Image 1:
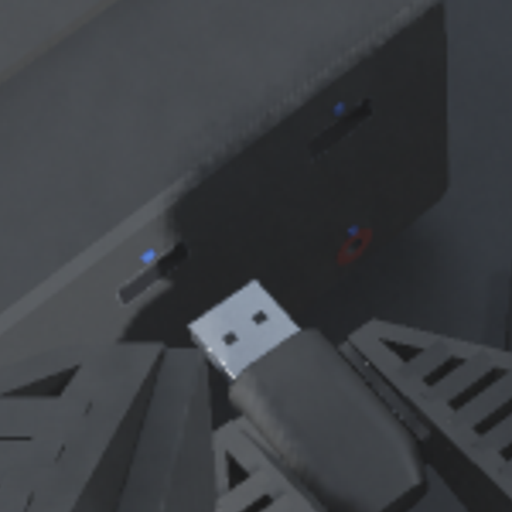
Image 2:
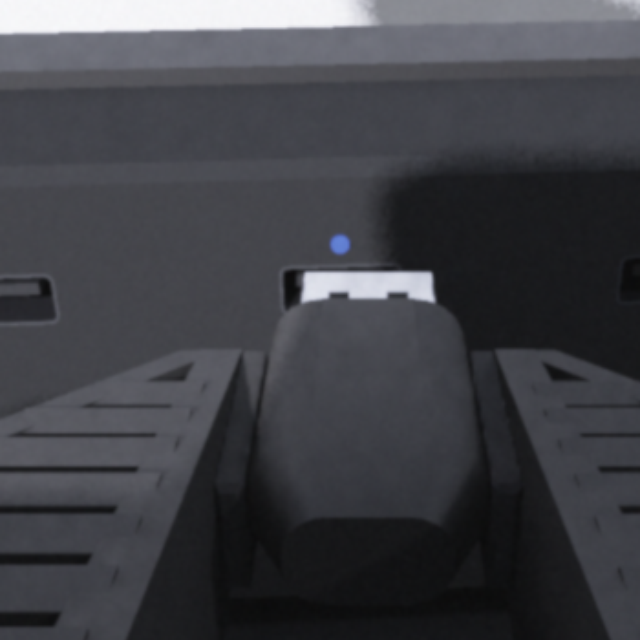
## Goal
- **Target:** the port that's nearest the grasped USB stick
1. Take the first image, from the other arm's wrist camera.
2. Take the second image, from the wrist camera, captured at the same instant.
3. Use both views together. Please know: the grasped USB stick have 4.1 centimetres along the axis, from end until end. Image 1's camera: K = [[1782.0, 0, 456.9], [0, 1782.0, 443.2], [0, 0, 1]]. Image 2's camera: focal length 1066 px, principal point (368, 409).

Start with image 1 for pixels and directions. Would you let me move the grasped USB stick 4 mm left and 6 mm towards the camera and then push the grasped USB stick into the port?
No. That move goes the wrong way. Tilt the grasped USB stick's tail end 3° right, pivoting on its tip. Move the grasped USB stick 4 mm left and 6 mm away from the camera. Then guide it straight in.
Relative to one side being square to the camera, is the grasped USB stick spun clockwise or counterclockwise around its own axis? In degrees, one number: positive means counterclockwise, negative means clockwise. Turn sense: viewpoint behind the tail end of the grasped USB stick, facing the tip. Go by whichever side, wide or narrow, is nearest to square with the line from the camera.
-13
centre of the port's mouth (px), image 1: (153, 273)
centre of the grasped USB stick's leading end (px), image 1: (223, 309)
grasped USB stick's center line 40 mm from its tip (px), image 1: (395, 505)
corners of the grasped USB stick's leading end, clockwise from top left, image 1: (187, 324), (255, 278), (258, 293), (192, 339)
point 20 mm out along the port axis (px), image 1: (239, 359)
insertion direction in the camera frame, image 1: [-0.68, -0.66, 0.30]
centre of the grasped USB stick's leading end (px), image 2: (368, 293)
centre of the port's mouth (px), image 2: (341, 289)
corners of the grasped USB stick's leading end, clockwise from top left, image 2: (304, 271), (432, 271), (430, 314), (305, 314)
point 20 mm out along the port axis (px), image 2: (350, 378)
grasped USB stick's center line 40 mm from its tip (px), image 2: (368, 556)
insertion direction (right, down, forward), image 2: [-0.06, -0.52, 0.85]
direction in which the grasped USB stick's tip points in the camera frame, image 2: [0.00, -0.51, 0.86]
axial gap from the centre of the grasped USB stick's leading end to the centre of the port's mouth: 15 mm
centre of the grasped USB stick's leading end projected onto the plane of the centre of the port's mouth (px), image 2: (359, 232)
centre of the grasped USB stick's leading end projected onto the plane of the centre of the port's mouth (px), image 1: (156, 242)
